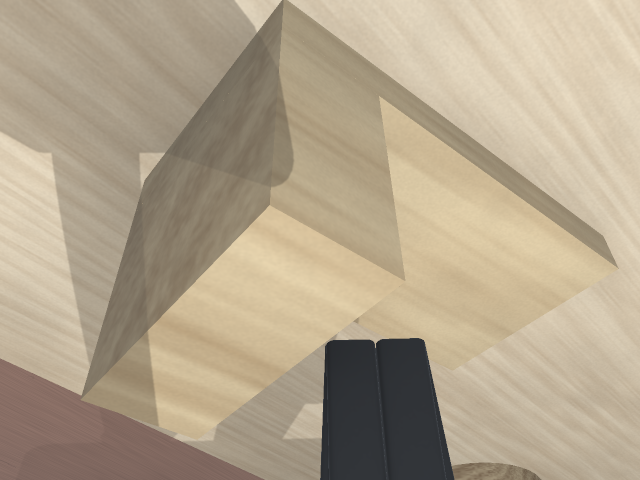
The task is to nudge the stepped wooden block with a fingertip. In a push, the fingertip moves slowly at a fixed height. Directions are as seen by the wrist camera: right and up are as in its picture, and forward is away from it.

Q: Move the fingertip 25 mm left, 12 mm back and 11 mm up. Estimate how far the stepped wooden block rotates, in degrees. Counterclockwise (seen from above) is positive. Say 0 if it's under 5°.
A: 0
